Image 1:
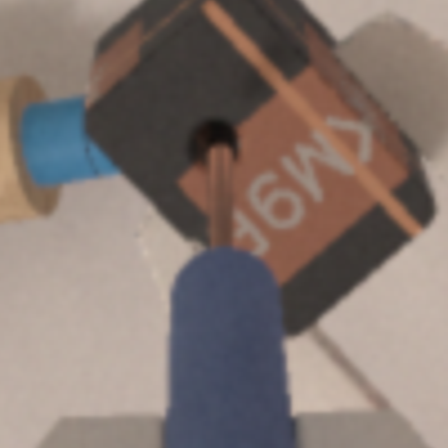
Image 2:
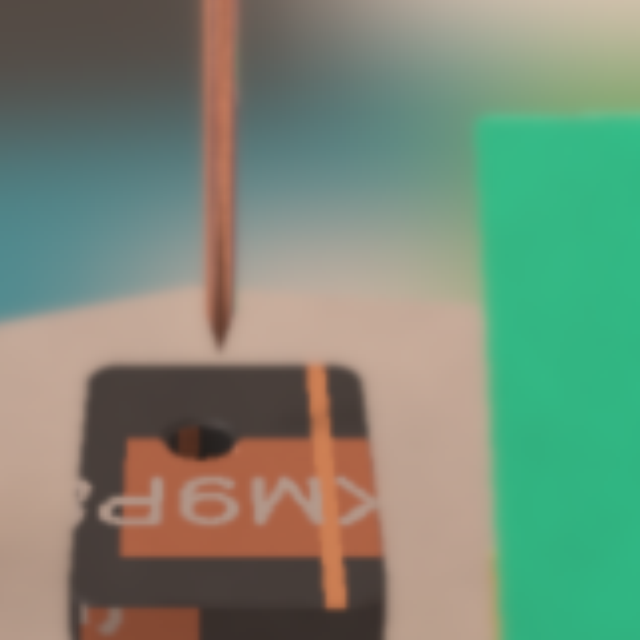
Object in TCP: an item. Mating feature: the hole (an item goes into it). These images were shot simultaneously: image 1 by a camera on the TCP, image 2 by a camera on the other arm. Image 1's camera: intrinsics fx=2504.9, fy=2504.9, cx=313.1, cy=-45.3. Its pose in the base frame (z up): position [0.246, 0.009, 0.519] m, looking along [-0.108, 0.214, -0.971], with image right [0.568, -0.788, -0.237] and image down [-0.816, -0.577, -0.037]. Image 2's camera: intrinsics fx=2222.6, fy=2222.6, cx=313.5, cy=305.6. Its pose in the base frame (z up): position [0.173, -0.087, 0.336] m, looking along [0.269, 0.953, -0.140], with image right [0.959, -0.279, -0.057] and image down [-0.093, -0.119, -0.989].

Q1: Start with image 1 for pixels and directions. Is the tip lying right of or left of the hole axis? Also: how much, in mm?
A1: 0.3 mm right
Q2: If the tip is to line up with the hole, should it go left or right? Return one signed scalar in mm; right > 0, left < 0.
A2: -0.3
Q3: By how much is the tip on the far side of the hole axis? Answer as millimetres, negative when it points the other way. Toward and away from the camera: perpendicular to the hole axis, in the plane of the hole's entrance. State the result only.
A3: -1.5
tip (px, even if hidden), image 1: [219, 147]
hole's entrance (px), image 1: [215, 145]
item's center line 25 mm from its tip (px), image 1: [222, 235]
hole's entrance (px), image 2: [200, 438]
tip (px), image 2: [219, 352]
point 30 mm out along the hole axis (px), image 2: [200, 5]
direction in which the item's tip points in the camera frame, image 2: [-0.02, 0.88, 0.48]
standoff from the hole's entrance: 5.9 mm
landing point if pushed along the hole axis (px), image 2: [219, 430]
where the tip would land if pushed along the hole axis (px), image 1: [218, 129]
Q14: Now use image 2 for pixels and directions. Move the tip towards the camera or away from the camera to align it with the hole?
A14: towards
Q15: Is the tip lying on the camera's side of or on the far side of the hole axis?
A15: far side
